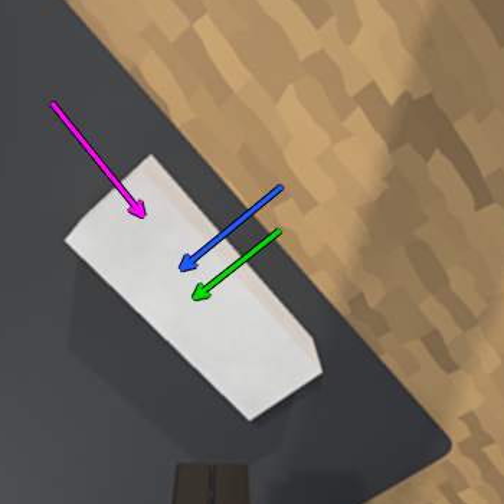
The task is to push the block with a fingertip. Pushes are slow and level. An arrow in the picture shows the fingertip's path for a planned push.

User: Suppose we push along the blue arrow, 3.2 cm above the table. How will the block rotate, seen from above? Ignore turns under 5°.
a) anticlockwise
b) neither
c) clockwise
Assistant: a
